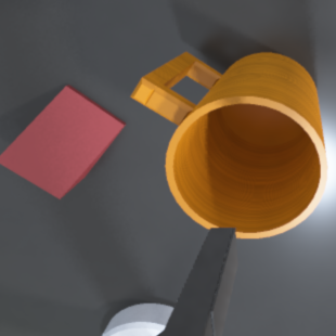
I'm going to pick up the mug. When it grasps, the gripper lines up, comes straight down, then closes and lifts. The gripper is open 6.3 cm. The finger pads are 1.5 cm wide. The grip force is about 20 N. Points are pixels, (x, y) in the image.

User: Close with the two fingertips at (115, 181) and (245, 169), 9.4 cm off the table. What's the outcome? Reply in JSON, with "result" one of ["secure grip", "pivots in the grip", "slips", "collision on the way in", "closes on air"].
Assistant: {"result": "secure grip"}
